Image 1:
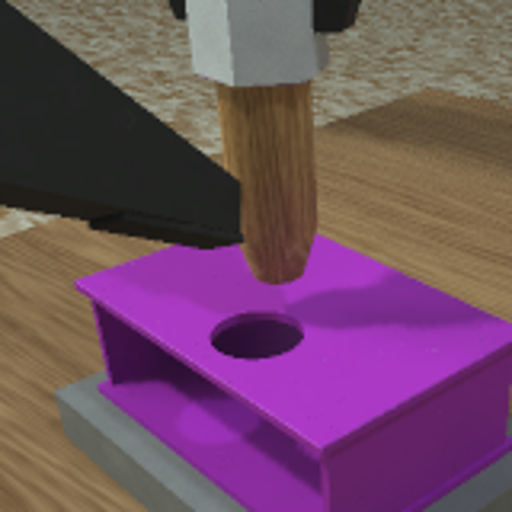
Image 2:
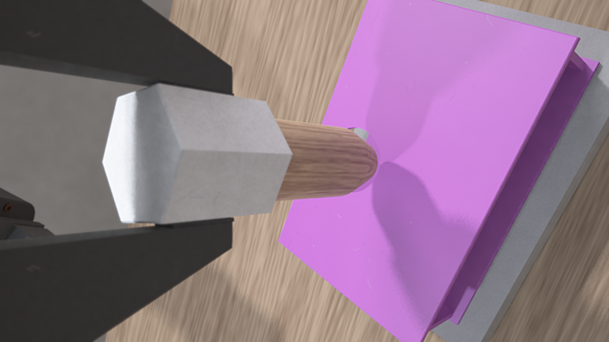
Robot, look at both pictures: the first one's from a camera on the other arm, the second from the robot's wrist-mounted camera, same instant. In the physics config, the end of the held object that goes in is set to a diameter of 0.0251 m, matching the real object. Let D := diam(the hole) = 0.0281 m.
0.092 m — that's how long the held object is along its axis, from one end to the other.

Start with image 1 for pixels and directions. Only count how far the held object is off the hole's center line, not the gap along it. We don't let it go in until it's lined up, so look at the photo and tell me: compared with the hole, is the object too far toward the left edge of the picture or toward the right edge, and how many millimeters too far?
Toward the right edge, 7.8 mm

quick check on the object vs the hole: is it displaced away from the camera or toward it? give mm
away from the camera, 11.4 mm

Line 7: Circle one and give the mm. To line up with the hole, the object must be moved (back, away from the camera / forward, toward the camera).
Forward, toward the camera, 11.4 mm

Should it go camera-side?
Yes.
